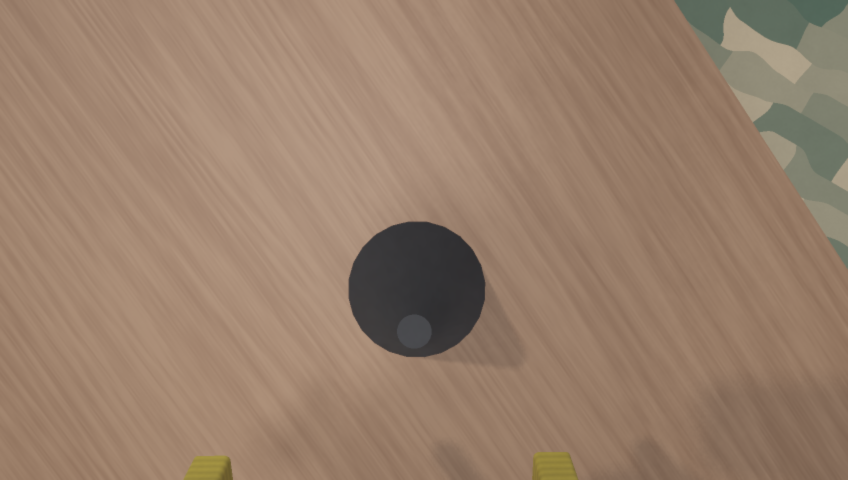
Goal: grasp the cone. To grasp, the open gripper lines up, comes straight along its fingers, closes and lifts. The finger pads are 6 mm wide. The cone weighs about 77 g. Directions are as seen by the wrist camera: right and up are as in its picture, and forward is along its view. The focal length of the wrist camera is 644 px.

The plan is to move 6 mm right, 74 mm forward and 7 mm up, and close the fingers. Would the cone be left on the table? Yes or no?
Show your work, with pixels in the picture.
Open fingertips: (312, 373) and (512, 371)
Their height above the table: 47 mm
Way in: clear.
Between the pads: nothing. They close 5 mm to the side of it.
Answer: Yes
